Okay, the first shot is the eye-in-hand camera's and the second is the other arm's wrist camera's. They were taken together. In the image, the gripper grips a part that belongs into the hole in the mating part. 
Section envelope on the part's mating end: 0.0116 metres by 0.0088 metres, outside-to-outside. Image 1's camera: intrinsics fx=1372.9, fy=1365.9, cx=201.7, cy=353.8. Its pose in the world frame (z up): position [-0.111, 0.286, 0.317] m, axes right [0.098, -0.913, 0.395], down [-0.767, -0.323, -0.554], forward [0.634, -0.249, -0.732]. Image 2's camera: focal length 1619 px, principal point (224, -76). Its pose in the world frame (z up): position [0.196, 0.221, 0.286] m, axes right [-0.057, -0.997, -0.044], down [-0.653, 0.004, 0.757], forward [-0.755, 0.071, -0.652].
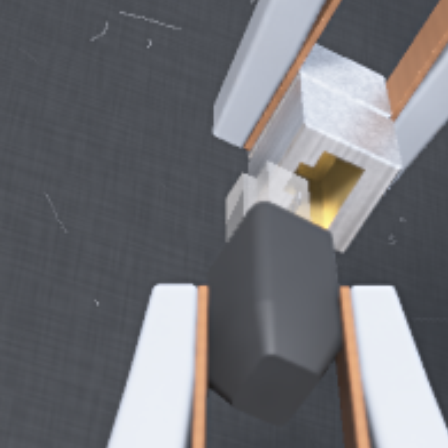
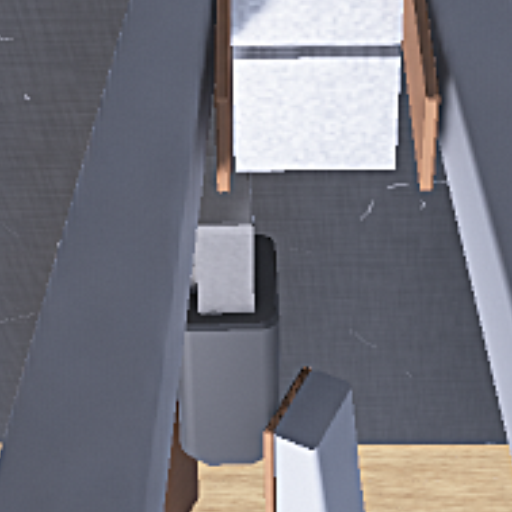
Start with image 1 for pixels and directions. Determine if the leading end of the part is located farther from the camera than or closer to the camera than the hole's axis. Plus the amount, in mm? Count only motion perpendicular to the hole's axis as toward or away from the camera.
5.6 mm closer
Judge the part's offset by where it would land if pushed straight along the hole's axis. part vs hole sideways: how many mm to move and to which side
8.7 mm, right
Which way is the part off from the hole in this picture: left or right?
left
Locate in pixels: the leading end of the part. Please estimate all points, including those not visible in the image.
(267, 200)
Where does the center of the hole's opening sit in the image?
(324, 191)
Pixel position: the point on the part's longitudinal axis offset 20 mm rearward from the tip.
(270, 275)
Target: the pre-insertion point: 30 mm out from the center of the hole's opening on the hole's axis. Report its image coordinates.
(336, 301)
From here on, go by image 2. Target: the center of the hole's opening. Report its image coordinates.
(312, 117)
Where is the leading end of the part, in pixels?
(222, 188)
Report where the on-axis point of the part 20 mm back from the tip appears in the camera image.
(226, 306)
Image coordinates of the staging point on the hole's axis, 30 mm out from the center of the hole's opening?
(310, 300)
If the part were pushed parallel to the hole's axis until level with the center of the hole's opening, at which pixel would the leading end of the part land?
(220, 118)
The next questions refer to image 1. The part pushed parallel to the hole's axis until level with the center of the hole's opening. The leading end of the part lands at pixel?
(265, 164)
